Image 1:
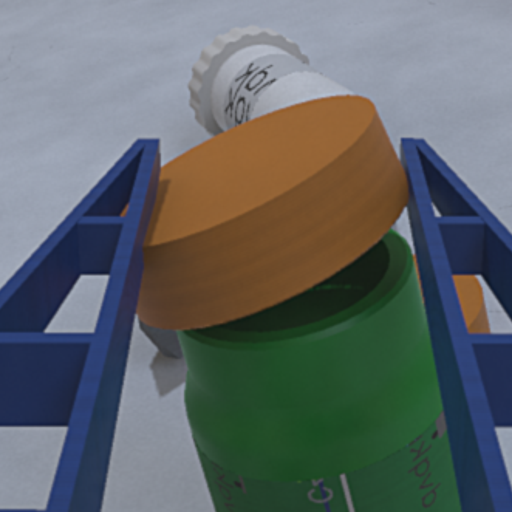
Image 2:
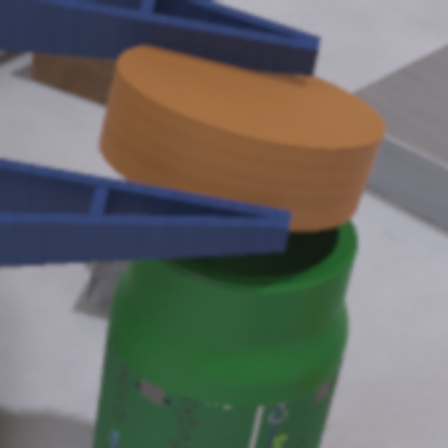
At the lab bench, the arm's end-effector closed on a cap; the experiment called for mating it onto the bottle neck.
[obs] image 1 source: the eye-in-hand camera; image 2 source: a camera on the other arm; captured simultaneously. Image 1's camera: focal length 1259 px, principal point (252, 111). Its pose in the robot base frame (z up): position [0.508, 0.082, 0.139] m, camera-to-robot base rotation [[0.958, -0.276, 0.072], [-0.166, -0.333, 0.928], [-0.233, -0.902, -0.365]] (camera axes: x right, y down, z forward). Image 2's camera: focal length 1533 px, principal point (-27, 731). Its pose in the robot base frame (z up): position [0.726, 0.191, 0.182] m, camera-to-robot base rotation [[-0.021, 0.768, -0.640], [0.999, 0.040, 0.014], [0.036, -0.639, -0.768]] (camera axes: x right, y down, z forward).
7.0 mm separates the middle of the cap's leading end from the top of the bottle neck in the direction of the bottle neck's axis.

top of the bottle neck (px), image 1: (289, 273)
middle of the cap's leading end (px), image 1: (271, 245)
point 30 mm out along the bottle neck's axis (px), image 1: (236, 71)
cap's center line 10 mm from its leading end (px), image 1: (239, 178)
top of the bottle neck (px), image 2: (247, 223)
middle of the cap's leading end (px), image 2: (227, 174)
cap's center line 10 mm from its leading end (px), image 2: (247, 105)
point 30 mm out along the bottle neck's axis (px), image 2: (285, 25)
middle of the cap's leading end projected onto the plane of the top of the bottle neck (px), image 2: (220, 216)
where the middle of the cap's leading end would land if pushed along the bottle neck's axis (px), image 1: (283, 290)

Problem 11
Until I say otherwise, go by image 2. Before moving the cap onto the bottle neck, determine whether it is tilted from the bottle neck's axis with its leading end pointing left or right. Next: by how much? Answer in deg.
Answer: left, 6°

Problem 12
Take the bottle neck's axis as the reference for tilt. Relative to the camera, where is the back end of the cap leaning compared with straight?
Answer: Away from the camera

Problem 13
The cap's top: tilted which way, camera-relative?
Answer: Away from the camera.

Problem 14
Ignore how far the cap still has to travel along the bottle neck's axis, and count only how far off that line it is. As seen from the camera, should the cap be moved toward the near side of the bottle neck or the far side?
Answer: near

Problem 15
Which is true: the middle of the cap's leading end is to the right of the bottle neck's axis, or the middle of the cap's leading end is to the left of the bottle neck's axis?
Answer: left

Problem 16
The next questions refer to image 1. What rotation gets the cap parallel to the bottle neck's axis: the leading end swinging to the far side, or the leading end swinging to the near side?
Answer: far side

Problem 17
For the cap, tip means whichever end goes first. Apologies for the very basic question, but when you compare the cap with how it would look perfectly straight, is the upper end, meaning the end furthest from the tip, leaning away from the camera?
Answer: Yes

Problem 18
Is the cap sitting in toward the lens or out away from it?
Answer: in

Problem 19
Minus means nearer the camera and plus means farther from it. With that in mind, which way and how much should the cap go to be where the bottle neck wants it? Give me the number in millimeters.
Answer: +4.1 mm
